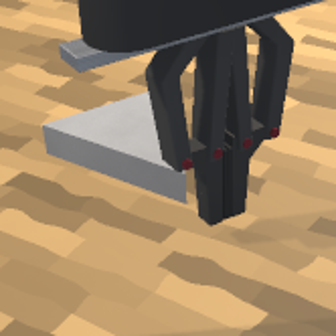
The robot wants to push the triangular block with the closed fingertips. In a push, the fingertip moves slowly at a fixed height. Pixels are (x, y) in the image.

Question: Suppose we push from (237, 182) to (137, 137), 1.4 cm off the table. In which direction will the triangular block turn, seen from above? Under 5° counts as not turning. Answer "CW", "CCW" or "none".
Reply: CW
